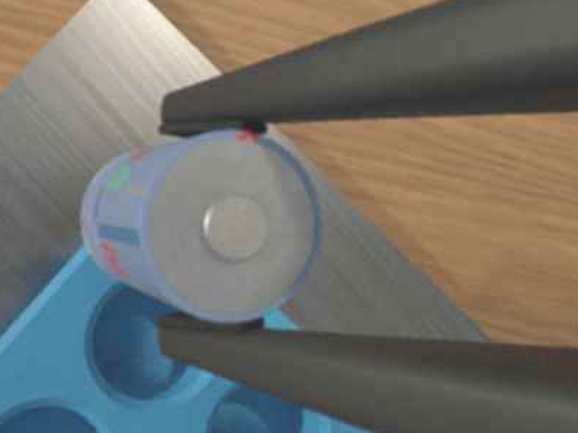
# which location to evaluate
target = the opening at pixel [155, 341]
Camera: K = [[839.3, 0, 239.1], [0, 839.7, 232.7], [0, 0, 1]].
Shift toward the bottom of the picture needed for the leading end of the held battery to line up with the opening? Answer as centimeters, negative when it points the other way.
2.70
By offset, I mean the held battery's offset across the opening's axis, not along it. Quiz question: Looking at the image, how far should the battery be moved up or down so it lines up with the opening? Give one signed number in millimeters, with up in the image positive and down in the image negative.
-27.0 mm
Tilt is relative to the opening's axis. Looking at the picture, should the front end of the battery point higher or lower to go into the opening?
lower
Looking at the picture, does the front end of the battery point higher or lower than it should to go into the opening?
higher
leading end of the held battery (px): (148, 218)
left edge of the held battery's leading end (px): (80, 218)
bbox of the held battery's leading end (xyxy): [80, 150, 213, 286]
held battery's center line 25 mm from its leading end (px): (184, 222)
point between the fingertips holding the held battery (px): (170, 224)
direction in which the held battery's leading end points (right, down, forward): [-0.33, -0.04, 0.94]
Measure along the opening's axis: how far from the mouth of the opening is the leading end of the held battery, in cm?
Hard to tell from nearly end-on: about 1.50 to 3.50 cm. A side view would help.
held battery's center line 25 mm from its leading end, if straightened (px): (178, 217)
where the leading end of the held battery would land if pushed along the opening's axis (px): (126, 219)
